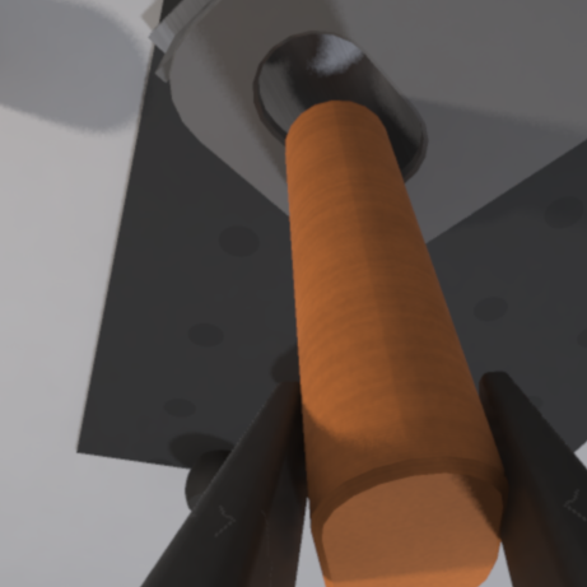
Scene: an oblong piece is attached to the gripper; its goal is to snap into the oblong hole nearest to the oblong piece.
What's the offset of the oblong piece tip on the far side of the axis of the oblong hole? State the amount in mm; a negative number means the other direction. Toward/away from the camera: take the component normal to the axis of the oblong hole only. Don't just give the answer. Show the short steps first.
Leading end at (340, 177), oblong hole at (344, 122)
Gap along the axis ≈ 7.5 mm
Pushed straight in, it lands at (339, 160)
Its miss has a component of 38.3 px away from the camera
Scale that way ≈ 3.66 px/mm
Offset = 38.3 / 3.66 = 10.5 mm
So: 10.5
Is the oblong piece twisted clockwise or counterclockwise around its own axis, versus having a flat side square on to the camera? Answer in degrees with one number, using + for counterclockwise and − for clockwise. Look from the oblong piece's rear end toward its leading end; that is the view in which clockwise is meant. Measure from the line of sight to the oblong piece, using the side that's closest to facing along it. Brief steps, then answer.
Across its leading end, its midline runs from (295, 182) to (383, 171)
Square to the camera, that would run from (296, 185) to (383, 168)
So it's rolled about 4° clockwise
So: -4
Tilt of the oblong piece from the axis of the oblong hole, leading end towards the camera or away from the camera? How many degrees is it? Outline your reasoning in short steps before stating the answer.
Leading end at (340, 177)
50 mm back along its center line: (370, 330)
If it were straight, that would be at (346, 335)
The difference has a component of 2.2 px towards the camera
At about 3.9 px/mm, that's 2.2 / 3.9 = 0.6 mm
Its rear end leans asin(0.6 / 50) = 1° that way, so its leading end points away from the camera
So: Away, 1°
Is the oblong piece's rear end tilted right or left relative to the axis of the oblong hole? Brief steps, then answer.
Leading end at (340, 177)
50 mm back along its center line: (370, 330)
If it were straight, that would be at (346, 335)
The difference has a component of 24.1 px right
At about 5.79 px/mm, that's 24.1 / 5.79 = 4.2 mm
Its rear end leans asin(4.2 / 50) = 5° that way, so its leading end points left
So: Right
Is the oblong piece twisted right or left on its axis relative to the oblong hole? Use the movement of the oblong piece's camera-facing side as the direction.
Right
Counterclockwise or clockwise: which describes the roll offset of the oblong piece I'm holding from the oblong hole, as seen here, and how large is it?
Clockwise, 36°.
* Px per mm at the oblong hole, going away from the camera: 3.8
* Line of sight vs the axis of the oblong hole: 28°
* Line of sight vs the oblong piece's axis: 32°
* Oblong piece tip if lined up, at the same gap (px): (344, 137)
